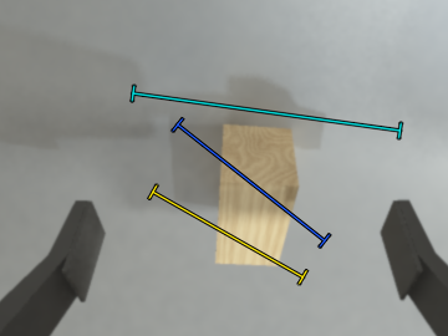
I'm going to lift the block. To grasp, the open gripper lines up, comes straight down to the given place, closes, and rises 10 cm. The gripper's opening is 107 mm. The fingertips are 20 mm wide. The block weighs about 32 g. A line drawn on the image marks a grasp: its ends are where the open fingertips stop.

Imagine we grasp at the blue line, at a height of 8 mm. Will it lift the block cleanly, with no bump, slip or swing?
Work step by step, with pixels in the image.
Open fingertips: (177, 124) and (324, 240)
Way in: clear.
The fingers overlap it by 26 mm from their tips.
Width at the pads: 35 mm
Once gripped, the pads press on it head-on.
Weight: about 32 g
Center of mass: (252, 198), 1 mm horizontally from the middle of where it's gripped
The pads can hold that.
Answer: Yes.
